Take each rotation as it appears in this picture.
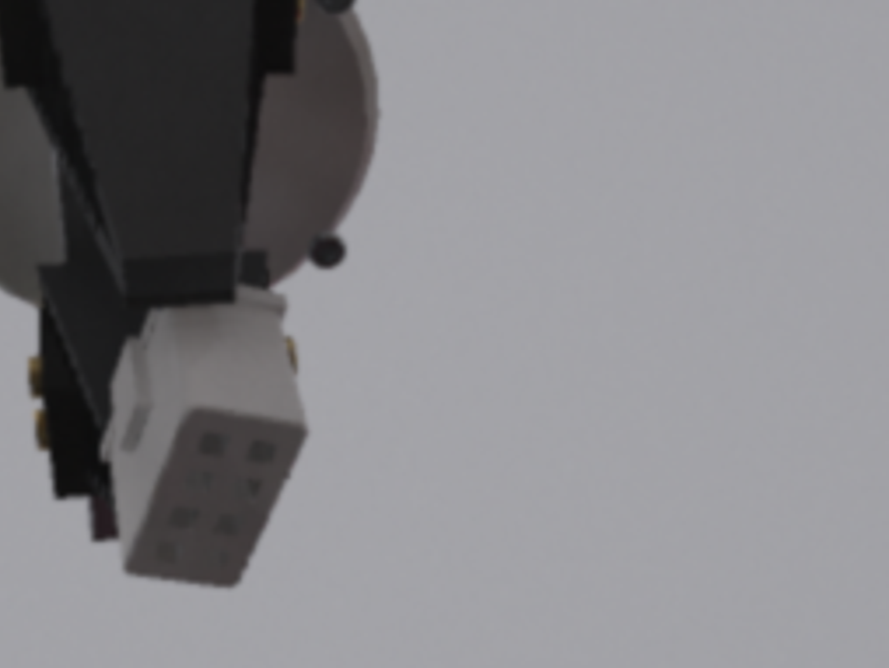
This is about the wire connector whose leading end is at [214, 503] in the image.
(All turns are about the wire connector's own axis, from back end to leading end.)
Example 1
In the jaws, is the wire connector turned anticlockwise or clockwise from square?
Clockwise
